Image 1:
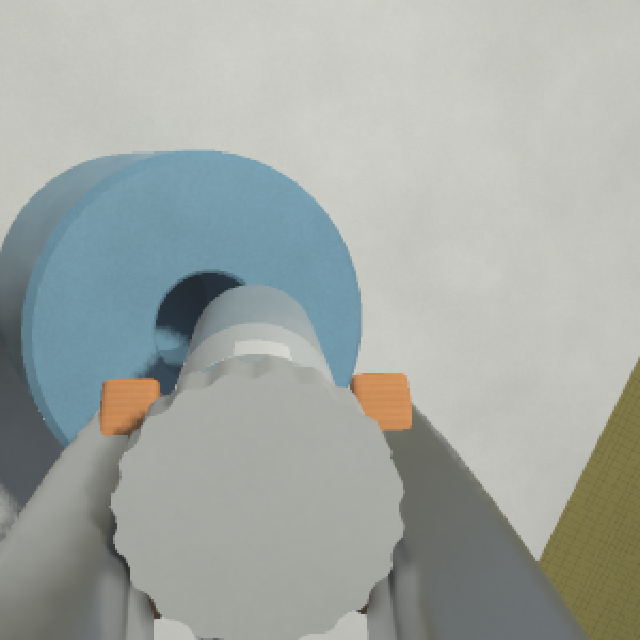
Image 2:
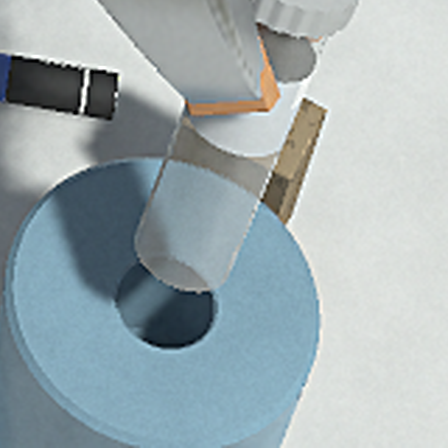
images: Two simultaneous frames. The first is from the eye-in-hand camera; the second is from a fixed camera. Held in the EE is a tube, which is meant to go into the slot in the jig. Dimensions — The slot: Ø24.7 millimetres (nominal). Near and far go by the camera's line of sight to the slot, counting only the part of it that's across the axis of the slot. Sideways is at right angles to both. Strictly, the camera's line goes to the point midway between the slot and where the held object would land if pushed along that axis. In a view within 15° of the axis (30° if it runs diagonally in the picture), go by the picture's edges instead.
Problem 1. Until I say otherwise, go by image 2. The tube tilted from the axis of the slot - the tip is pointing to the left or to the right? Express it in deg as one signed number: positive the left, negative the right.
5
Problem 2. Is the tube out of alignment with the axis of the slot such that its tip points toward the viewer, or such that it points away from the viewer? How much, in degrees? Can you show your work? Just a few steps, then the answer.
If it were straight, the tube would be seen about 28° from end-on
It's seen about 48° from end-on
Its tail end leans 48 - 28 = 20° away from the viewer, so its tip points toward the viewer
Final answer: toward, 20 degrees
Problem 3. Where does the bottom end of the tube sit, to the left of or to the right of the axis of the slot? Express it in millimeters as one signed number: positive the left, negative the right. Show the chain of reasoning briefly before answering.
Tip at (181, 256), slot at (165, 301)
Gap along the axis ≈ 26.4 mm
Pushed straight in, it lands at (167, 305)
Its miss has a component of 2.8 px to the right
Scale that way ≈ 4.08 px/mm
Offset = 2.8 / 4.08 = 0.7 mm
Final answer: -0.7
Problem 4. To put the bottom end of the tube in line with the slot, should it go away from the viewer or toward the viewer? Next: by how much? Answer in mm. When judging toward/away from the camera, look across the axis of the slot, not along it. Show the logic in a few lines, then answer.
Image 2: tip at (181, 256), slot at (165, 301)
Image 1: tip at (254, 345), slot at (209, 328)
Let g be the gap along the axis, d the offset away from image 2's camera, and s the offset to the right in image 2
s ≈ 0.7 mm
In image 2 it looks 11.2 mm out along the axis: 0.46 g + 0.89 d = 11.2
In image 1 it looks 9.2 mm out along the axis: 0.34 g - 0.67 d - 0.66 s = 9.2
Solving: g = 26.4 mm, d = -1.0 mm
Final answer: away, 1.0 mm
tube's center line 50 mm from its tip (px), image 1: (255, 410)
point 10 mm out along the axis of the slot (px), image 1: (223, 336)
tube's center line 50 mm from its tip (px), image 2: (241, 105)
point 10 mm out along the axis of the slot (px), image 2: (170, 282)
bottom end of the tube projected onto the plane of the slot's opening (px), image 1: (213, 324)
